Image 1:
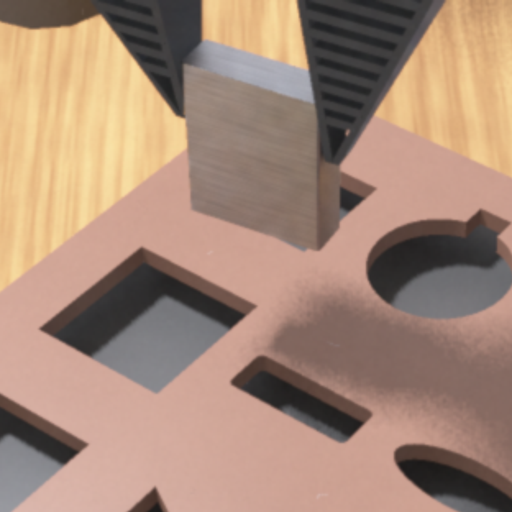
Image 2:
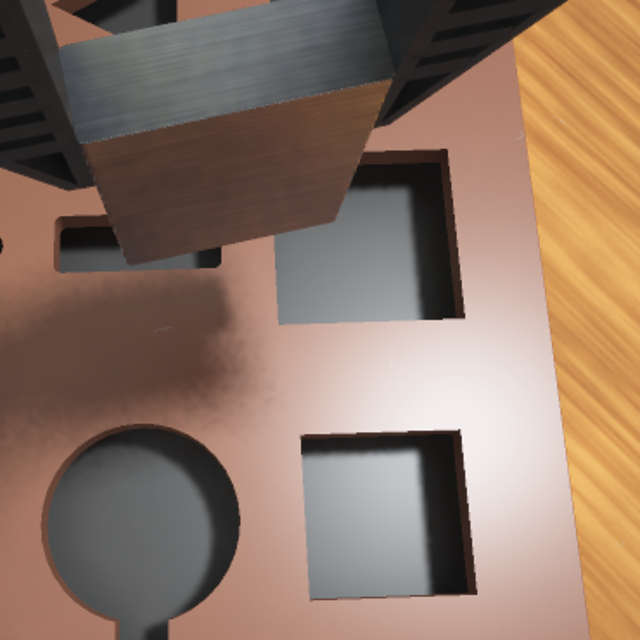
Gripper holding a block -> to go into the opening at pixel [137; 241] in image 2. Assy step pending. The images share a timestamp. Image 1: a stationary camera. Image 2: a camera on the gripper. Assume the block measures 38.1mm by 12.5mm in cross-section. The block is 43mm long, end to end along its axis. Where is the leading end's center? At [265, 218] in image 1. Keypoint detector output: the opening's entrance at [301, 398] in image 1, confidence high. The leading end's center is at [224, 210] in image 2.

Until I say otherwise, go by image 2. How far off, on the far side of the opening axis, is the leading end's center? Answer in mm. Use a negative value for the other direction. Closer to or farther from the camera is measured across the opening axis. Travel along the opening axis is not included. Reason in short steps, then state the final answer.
Image 2: leading end at [224, 210], opening at [137, 241]
Image 1: leading end at [265, 218], opening at [301, 398]
Let g be the gap along the axis, d the offset away from image 2's camera, and s the offset to the right in image 2
s ≈ 18.6 mm
In image 2 it looks 1.4 mm out along the axis: 0.44 g + 0.89 d - 0.11 s = 1.4
In image 1 it looks 47.5 mm out along the axis: 0.71 g - 0.58 d + 0.4 s = 47.5
Solving: g = 42.4 mm, d = -17.1 mm
Answer: -17.1
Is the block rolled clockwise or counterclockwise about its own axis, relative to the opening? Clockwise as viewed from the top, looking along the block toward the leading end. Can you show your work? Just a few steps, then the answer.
Across its leading end, its midline runs from [119, 233] to [328, 188]
Matched to the opening, that would run from [117, 214] to [331, 207]
So it's rolled about 11° counterclockwise
Answer: counterclockwise
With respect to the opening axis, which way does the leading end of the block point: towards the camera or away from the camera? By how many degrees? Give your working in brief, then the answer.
If it were straight, the block would be seen about 27° from end-on
It's seen about 23° from end-on
Its top leans 27 - 23 = 4° towards the camera, so its leading end points away from the camera
Answer: away, 4°
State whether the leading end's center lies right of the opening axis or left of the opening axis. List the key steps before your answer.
Leading end at [224, 210], opening at [137, 241]
Gap along the axis ≈ 42.6 mm
Pushed straight in, it lands at [224, 296]
Its miss has a component of 77.9 px right
Scale that way ≈ 4.19 px/mm
Offset = 77.9 / 4.19 = 18.6 mm
Answer: right
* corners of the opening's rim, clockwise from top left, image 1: [227, 382], [260, 353], [375, 413], [343, 445]
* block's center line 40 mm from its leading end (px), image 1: [261, 82]
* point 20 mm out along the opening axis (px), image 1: [297, 344]
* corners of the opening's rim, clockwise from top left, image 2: [54, 216], [220, 211], [222, 267], [53, 273]
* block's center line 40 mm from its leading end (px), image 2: [226, 77]
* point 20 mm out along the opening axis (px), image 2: [126, 201]
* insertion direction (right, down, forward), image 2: [0.00, 0.20, 0.98]
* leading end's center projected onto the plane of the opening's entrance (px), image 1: [275, 337]
